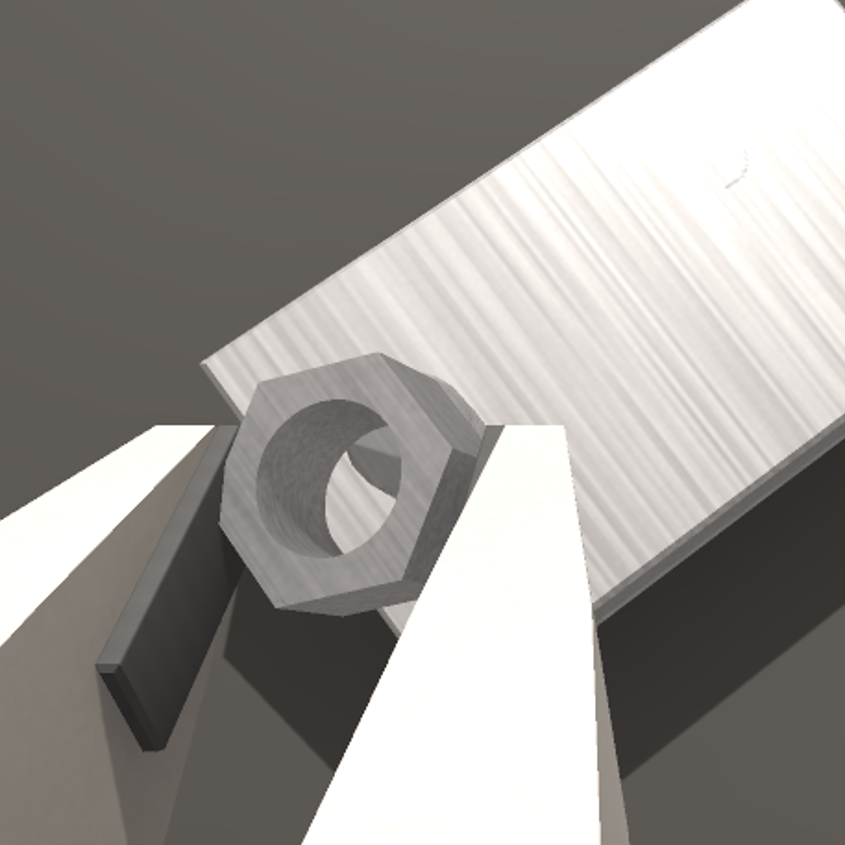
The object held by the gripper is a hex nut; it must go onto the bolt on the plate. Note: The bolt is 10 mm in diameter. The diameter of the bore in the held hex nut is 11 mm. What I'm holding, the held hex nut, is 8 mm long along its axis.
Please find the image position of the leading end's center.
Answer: [391, 497]
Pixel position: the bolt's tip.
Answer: [407, 431]
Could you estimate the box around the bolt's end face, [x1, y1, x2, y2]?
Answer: [343, 370, 470, 492]
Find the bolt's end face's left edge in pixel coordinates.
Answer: [343, 430]
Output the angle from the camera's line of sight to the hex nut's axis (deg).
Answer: 31°
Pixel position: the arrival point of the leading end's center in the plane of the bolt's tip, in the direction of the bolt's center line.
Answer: [400, 502]
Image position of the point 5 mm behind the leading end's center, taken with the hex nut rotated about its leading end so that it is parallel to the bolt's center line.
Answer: [376, 488]
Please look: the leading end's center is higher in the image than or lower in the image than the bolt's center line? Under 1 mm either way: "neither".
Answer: lower
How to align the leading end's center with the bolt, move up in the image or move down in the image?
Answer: up
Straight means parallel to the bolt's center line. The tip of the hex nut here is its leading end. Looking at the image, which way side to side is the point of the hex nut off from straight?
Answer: Right
